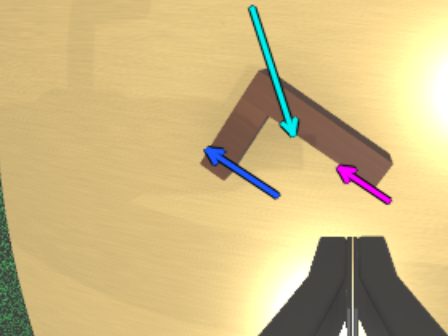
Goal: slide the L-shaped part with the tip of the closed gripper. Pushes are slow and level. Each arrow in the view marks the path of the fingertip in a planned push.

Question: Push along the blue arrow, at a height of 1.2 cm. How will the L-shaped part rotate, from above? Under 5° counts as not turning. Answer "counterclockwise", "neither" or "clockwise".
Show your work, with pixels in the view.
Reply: The push goes from (276, 195) to (208, 150).
In the view, it goes mostly left.
The center of mass is at (290, 130).
The push's line passes below the center of mass.
Pushing left, below the center of mass, turns it clockwise.
Answer: clockwise
